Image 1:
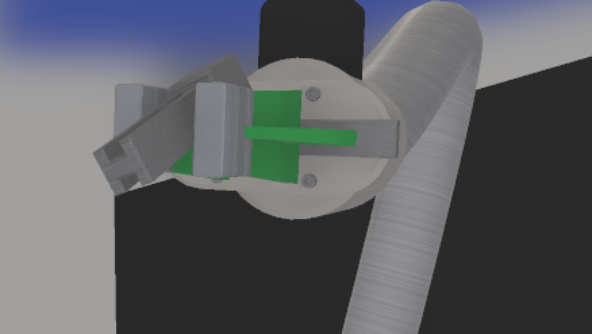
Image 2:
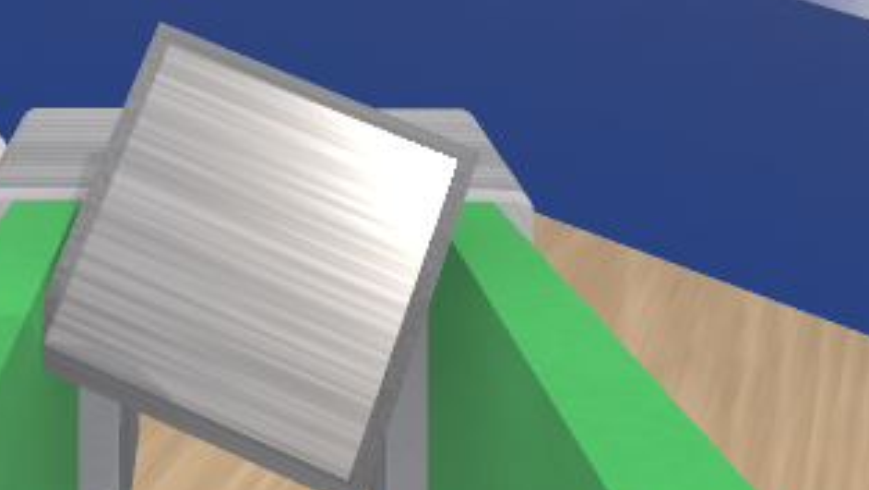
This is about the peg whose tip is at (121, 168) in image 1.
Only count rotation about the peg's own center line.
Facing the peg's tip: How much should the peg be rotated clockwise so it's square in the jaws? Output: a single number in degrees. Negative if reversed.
+22

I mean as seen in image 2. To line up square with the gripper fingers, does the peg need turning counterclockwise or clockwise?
counterclockwise

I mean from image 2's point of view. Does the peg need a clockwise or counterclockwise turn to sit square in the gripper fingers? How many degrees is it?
counterclockwise, 22°

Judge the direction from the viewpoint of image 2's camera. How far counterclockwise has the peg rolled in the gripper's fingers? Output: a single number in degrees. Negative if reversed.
-22
